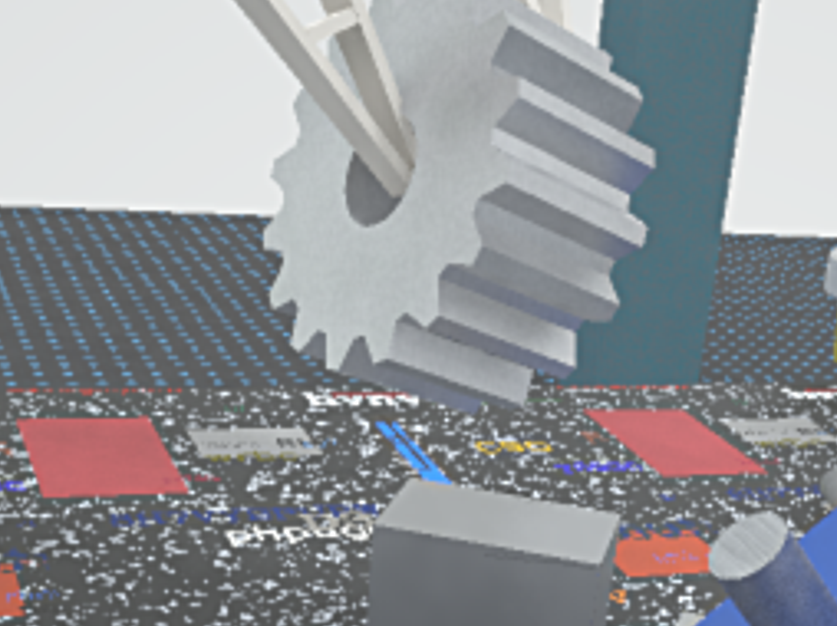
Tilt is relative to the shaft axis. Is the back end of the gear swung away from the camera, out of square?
No

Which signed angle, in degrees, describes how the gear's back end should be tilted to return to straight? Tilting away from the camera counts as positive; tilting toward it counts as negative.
+20°

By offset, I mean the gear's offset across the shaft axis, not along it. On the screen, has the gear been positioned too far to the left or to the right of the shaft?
It has been positioned too far to the left.

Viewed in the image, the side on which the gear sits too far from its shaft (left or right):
Left

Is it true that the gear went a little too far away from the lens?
Yes

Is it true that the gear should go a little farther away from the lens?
No

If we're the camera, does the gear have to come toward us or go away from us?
toward us

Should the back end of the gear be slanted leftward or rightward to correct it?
It should be slanted rightward.

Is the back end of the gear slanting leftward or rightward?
It slants leftward.

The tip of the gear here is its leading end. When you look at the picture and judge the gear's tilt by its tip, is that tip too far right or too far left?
The tip is too far right.
